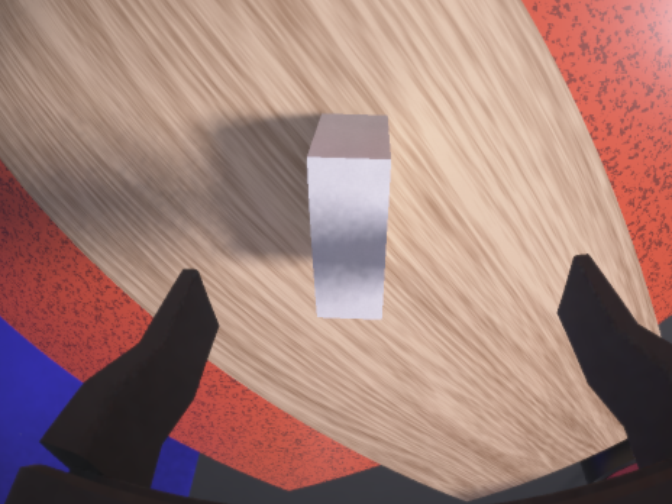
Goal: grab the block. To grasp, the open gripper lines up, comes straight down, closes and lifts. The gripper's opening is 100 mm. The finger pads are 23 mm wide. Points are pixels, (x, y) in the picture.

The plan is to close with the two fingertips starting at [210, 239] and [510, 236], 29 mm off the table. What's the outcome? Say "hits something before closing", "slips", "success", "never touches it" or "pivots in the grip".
success
